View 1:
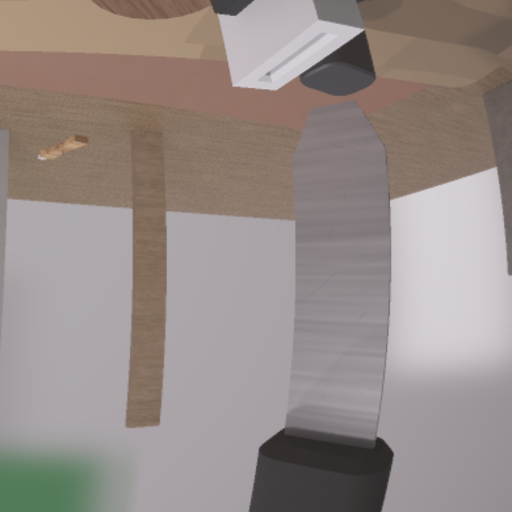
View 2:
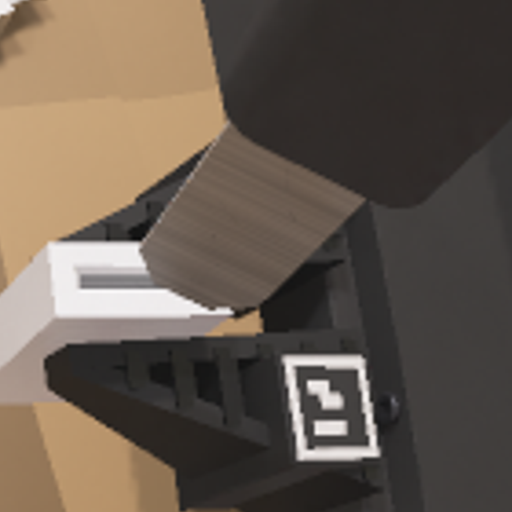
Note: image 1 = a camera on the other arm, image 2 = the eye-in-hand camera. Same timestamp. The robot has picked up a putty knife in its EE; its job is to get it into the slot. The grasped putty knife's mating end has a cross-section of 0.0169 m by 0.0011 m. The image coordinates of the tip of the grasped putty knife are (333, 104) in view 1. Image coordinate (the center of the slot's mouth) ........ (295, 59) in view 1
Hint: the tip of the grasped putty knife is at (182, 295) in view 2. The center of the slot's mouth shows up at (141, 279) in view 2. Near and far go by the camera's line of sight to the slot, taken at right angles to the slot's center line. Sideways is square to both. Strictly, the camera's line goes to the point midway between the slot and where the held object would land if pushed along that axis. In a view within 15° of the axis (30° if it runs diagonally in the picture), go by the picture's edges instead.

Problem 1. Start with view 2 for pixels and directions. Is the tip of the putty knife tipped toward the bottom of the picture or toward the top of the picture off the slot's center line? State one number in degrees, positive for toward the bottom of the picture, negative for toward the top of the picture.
-1
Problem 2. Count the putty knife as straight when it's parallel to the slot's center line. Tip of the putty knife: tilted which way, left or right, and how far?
7° to the right
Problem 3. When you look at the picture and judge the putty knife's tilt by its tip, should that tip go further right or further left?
The tip should go further left.
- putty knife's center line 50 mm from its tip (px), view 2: (316, 138)
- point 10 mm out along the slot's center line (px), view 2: (170, 253)
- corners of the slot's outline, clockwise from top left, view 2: (80, 272), (199, 272), (201, 286), (81, 286)
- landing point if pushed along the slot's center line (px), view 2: (158, 314)
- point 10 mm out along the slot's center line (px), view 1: (307, 117)
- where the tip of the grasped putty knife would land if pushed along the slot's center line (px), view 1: (322, 58)
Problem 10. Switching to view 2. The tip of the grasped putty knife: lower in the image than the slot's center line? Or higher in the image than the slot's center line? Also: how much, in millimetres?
lower, 5 mm
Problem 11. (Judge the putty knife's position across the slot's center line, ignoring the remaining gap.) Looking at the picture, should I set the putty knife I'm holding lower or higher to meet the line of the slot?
higher
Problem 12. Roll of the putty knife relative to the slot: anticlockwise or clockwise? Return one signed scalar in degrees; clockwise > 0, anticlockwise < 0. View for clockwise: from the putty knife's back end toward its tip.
29
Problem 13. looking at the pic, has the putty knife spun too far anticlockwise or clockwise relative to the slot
clockwise
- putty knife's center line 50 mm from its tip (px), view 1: (332, 415)
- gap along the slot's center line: 8 mm
